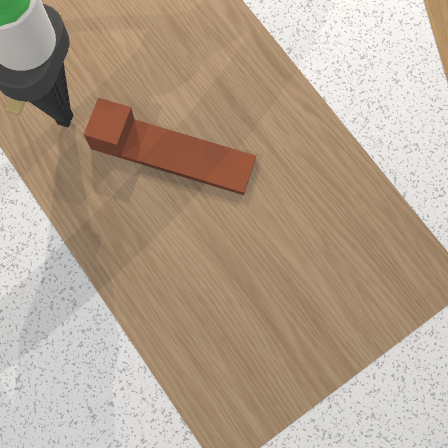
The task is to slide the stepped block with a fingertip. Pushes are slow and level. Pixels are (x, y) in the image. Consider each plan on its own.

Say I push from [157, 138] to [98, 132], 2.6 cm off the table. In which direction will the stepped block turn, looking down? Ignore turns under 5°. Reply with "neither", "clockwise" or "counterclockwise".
neither

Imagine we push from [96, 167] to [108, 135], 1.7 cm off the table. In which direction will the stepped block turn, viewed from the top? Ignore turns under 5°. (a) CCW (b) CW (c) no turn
b

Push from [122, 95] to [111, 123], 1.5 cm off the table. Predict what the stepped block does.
It slides, and turns counterclockwise by about 15° (seen from above).

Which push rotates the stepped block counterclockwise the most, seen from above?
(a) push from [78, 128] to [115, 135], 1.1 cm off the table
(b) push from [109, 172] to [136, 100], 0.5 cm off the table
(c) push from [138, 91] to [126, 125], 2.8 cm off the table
(c)

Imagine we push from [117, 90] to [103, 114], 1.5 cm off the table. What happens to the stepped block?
It slides, and turns counterclockwise by about 10° (seen from above).

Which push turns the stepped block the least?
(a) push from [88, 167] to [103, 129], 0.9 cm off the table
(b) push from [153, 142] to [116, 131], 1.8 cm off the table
(b)

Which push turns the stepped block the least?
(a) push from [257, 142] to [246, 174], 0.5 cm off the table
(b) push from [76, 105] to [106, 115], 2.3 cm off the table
(b)

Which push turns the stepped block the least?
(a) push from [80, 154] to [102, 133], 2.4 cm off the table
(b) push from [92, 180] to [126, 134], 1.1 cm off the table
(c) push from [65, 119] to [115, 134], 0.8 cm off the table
(c)
